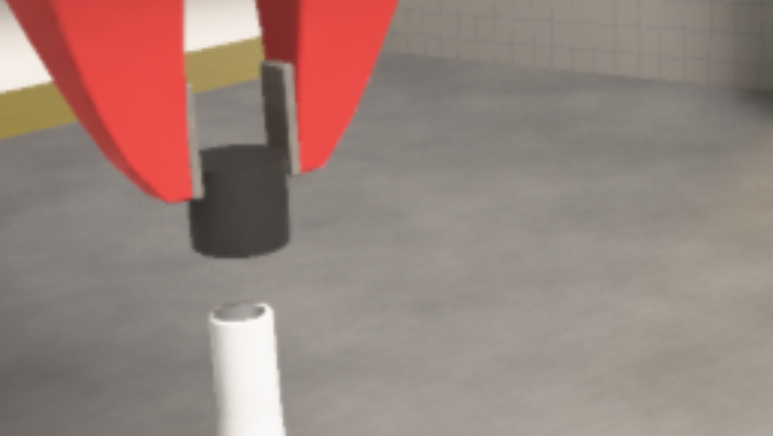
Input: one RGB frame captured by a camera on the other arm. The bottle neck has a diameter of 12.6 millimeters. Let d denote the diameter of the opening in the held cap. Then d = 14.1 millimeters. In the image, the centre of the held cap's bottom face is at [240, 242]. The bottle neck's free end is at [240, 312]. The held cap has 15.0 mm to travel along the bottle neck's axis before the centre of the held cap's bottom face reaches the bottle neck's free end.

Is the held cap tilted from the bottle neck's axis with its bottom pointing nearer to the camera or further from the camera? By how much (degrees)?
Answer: 2° further

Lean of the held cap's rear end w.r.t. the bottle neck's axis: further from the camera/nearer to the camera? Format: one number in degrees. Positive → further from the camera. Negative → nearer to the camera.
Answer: -2

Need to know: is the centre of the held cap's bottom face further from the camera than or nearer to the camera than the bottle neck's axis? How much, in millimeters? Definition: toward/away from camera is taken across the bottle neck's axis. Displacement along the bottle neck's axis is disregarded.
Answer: 2.4 mm nearer

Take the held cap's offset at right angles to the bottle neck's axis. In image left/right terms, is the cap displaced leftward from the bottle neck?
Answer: No

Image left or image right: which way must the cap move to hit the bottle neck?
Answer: Image left

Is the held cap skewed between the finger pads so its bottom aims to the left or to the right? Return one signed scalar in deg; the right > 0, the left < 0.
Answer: 0
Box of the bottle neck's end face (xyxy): [208, 302, 272, 324]
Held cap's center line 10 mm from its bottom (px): [237, 192]
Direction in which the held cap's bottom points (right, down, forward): [0.08, 0.93, 0.37]
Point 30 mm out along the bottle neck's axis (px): [226, 163]
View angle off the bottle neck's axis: 71°
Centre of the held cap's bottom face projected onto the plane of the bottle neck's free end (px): [247, 316]
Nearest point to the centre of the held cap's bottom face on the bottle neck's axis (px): [233, 239]
